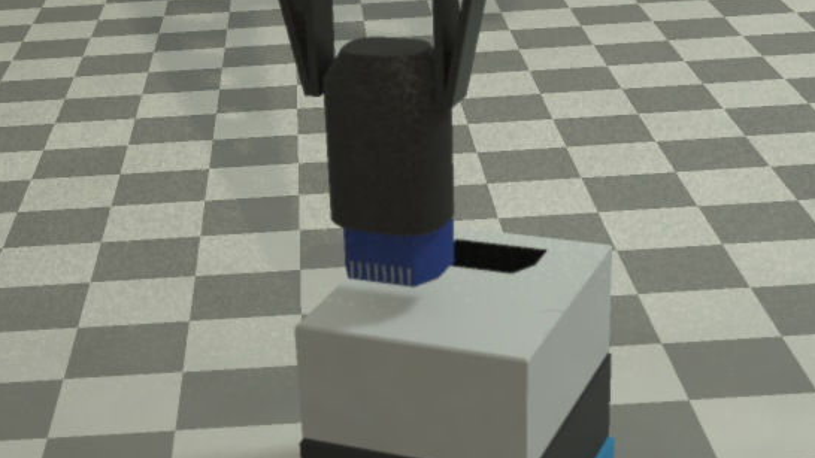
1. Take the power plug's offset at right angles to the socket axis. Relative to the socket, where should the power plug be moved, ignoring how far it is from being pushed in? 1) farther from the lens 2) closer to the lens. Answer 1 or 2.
1
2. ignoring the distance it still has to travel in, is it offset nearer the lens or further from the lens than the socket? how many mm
nearer the lens, 20.7 mm
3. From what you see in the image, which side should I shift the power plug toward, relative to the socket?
The right
